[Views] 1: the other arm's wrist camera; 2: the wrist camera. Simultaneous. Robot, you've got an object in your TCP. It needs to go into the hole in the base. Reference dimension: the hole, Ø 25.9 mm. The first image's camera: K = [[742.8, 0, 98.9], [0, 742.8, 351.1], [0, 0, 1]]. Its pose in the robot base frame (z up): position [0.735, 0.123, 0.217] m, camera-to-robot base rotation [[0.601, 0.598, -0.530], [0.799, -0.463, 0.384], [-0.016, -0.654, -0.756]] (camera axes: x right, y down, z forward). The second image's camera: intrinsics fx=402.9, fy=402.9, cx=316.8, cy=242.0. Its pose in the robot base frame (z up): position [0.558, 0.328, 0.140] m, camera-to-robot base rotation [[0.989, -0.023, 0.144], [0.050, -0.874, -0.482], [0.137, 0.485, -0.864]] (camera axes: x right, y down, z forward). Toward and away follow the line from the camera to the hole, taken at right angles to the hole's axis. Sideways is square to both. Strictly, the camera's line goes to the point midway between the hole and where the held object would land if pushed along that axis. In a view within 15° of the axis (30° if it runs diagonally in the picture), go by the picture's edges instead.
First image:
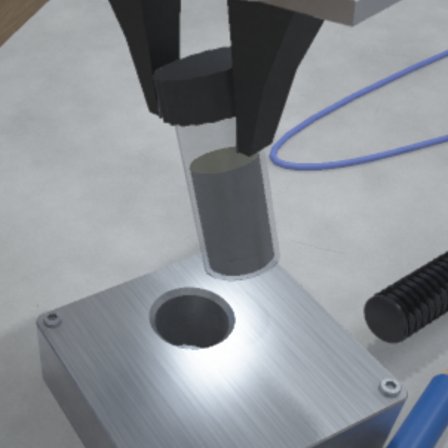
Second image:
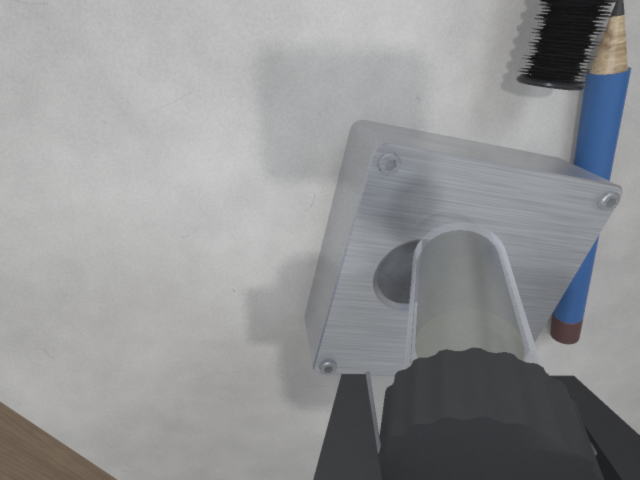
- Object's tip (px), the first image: (242, 263)
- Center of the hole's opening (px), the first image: (192, 317)
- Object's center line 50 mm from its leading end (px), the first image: (216, 116)
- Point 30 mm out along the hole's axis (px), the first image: (199, 251)
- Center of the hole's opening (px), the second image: (415, 277)
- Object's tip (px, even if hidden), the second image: (458, 260)
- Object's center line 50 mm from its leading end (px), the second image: (473, 402)
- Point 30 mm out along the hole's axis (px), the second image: (452, 337)
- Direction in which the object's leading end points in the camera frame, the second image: [0.24, -0.48, 0.85]
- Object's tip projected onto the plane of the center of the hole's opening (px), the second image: (434, 232)
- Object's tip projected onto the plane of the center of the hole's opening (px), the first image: (235, 301)

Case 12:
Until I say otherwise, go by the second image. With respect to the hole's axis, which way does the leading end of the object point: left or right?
Right

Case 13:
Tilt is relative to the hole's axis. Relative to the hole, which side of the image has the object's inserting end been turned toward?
Right

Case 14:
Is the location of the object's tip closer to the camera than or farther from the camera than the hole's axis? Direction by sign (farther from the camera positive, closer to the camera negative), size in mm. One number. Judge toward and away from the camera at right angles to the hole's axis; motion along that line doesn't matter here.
-11.3

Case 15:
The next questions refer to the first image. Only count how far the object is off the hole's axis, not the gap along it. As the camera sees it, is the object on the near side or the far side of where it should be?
the far side

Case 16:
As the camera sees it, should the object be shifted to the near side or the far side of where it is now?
the near side

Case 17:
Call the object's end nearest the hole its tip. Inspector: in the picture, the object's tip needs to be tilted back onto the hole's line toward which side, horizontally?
Left

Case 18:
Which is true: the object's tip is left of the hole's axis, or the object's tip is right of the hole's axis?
Right

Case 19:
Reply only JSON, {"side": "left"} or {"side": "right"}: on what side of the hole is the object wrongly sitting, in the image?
{"side": "right"}
